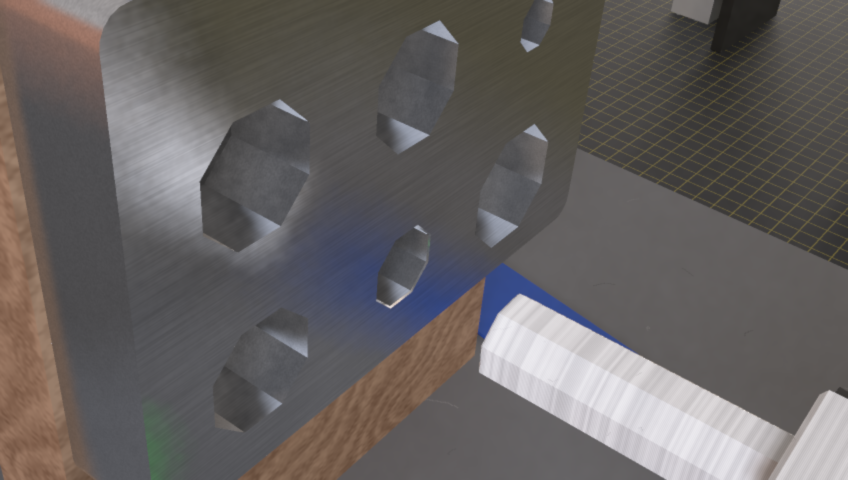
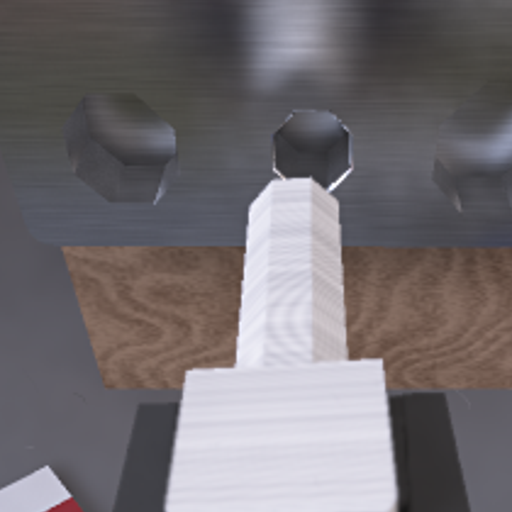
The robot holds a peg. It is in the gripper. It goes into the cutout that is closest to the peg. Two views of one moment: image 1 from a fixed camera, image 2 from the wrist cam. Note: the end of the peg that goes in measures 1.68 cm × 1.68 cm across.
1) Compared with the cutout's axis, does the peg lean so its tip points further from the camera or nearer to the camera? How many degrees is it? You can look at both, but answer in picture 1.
1 degree nearer
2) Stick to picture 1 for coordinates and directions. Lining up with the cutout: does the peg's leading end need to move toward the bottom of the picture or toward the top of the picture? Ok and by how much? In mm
2.5 mm up
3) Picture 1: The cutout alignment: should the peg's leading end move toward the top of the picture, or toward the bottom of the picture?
up
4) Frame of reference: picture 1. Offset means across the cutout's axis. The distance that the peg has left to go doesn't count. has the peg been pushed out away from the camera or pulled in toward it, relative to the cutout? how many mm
pulled in toward the camera, 2.3 mm
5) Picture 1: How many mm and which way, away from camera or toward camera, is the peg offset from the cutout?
2.3 mm toward the camera.
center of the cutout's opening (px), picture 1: (404, 267)
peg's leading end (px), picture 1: (503, 334)
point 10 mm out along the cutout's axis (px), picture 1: (443, 287)
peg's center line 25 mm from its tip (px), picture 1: (618, 396)
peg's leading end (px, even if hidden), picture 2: (295, 219)
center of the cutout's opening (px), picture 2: (312, 152)
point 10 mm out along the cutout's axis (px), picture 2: (312, 175)
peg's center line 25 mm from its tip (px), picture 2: (294, 299)
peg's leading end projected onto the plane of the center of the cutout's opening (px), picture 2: (297, 153)
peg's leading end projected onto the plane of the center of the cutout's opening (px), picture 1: (393, 275)
